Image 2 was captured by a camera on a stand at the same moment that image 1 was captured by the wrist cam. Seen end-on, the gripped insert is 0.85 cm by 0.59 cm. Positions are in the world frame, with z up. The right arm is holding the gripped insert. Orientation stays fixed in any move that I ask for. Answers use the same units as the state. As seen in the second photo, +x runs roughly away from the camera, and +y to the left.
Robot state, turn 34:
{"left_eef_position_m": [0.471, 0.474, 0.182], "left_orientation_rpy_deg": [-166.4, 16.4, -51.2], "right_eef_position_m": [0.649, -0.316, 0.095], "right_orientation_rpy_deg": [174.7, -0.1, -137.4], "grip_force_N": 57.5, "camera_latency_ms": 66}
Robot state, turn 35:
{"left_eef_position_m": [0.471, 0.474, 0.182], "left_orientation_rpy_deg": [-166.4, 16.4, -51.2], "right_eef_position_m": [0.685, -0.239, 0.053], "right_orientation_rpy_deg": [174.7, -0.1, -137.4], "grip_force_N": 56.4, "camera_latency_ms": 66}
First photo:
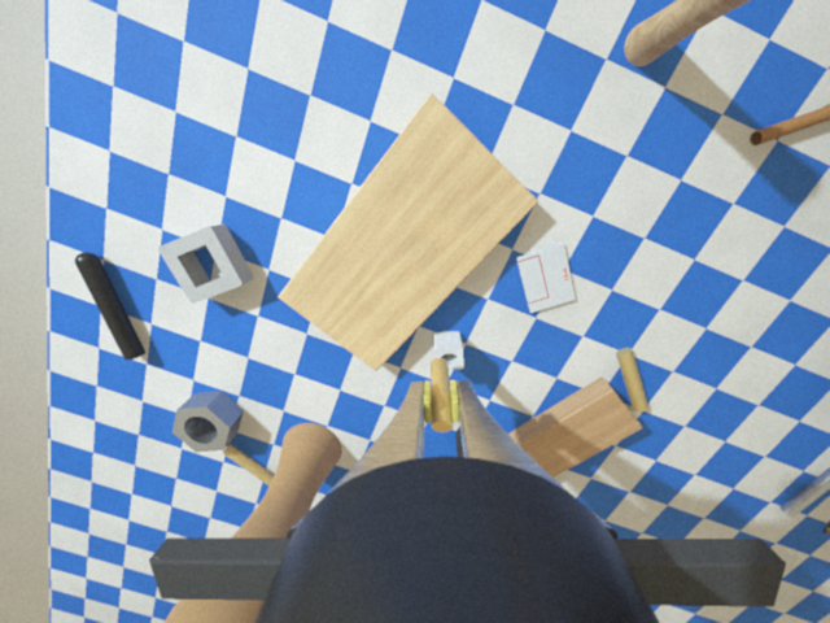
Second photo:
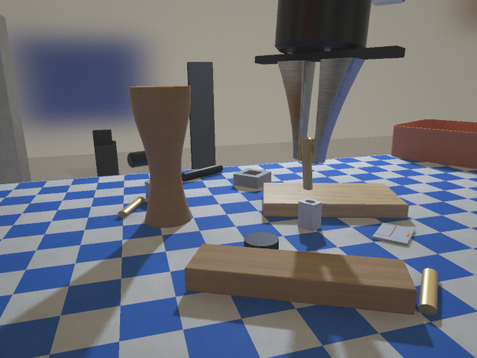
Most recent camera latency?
66 ms
